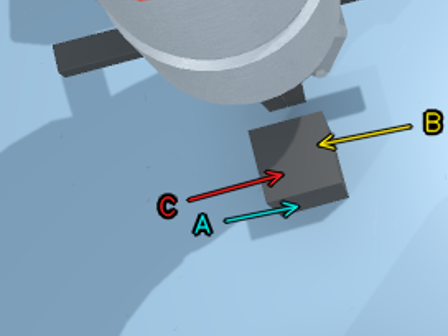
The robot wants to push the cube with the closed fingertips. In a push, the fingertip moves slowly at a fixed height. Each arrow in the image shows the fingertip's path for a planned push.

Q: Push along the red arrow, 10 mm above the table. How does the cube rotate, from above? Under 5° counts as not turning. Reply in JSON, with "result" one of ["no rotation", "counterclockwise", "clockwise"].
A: {"result": "no rotation"}
